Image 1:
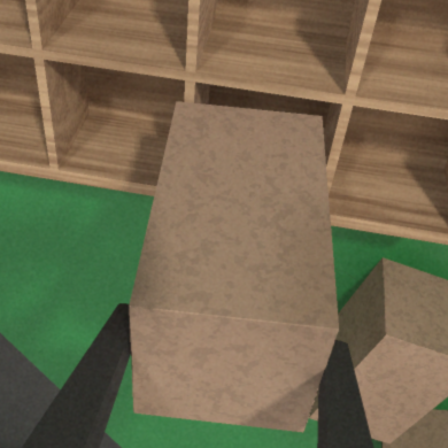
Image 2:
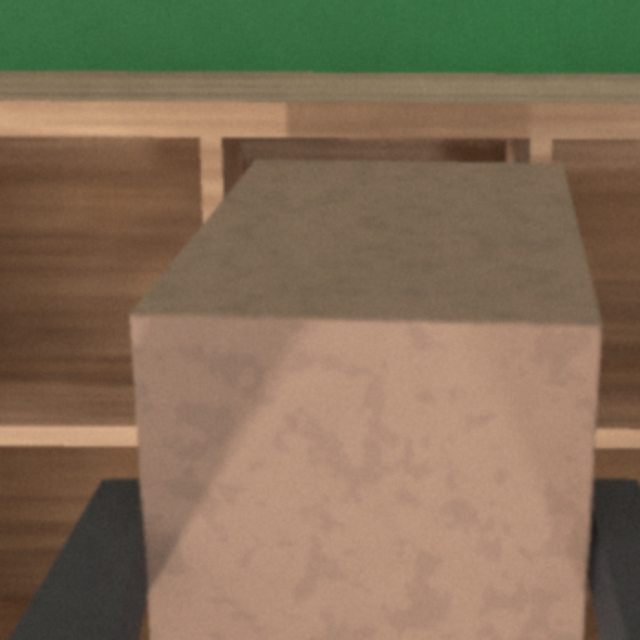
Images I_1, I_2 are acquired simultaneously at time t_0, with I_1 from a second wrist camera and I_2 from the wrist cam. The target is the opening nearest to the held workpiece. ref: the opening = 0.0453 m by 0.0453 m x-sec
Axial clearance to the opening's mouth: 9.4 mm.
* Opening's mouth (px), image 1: (259, 151)
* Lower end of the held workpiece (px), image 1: (241, 165)
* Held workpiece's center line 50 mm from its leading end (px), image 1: (232, 284)
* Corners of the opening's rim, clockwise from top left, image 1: (195, 81), (342, 103), (314, 212), (188, 191)
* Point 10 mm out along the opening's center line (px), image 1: (255, 170)
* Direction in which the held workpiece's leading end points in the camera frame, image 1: [0.09, -0.68, 0.73]
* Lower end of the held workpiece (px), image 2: (406, 309)
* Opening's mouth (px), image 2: (375, 288)
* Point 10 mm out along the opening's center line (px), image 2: (375, 305)
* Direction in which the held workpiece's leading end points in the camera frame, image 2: [0.08, -0.36, 0.93]
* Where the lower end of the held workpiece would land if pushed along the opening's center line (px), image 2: (405, 292)
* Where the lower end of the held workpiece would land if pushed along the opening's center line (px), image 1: (245, 147)
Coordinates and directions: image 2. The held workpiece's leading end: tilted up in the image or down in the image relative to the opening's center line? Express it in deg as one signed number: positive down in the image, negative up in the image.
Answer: -1
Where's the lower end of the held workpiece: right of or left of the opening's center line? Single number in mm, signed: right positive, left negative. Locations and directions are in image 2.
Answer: 4.6
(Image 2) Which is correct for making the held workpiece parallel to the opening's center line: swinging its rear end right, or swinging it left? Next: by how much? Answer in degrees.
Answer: Right, 5°
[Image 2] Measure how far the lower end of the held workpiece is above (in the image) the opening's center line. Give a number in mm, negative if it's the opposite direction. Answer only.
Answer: -0.7
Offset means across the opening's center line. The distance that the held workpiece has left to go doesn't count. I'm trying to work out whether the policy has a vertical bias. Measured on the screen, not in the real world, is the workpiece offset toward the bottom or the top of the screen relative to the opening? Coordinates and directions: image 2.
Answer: Bottom
